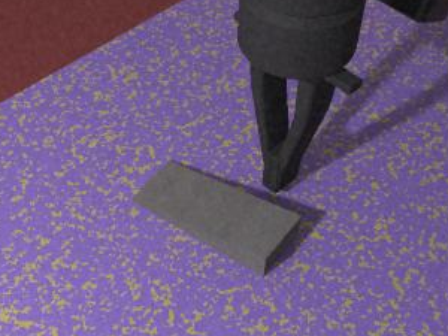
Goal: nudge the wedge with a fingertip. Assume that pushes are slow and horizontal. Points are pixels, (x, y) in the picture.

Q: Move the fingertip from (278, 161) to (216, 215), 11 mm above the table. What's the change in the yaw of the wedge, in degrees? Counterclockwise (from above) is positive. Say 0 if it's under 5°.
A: 21
